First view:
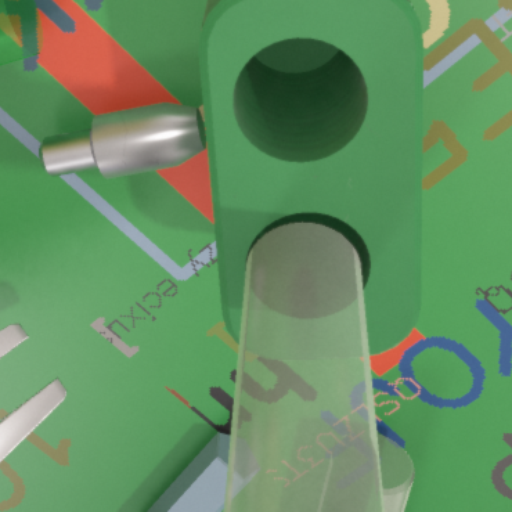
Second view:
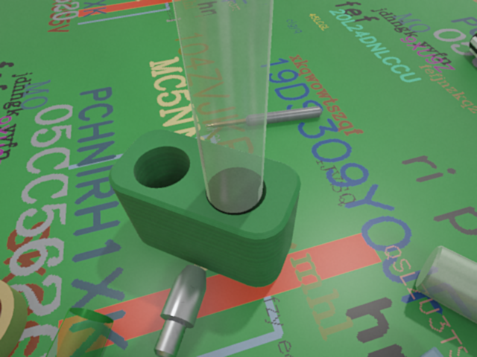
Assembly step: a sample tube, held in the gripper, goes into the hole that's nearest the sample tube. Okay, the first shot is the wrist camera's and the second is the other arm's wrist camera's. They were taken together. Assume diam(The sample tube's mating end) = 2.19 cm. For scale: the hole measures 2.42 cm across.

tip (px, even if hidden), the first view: (303, 268)
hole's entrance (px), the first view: (308, 266)
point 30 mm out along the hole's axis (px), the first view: (314, 369)
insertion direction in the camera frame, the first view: [0.01, -0.38, 0.92]
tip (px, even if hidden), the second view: (234, 190)
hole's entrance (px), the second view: (236, 189)
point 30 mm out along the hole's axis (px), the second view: (231, 134)
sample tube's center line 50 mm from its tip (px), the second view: (228, 85)
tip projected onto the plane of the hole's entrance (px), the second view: (234, 191)
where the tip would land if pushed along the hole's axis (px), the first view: (303, 266)

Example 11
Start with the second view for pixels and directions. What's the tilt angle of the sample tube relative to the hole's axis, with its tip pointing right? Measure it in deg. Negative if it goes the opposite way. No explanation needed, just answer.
-1

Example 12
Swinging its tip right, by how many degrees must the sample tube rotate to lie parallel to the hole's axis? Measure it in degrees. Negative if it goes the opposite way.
1

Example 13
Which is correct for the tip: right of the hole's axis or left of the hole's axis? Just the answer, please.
left

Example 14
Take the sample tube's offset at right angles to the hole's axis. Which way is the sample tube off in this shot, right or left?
It's off to the left.

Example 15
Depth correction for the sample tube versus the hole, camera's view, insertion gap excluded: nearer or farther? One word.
farther

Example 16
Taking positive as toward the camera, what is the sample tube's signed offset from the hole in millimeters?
+0.7 mm

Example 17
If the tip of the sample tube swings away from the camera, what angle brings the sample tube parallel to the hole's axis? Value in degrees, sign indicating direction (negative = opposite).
-3

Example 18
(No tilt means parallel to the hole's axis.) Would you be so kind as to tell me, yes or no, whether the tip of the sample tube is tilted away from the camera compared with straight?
Yes
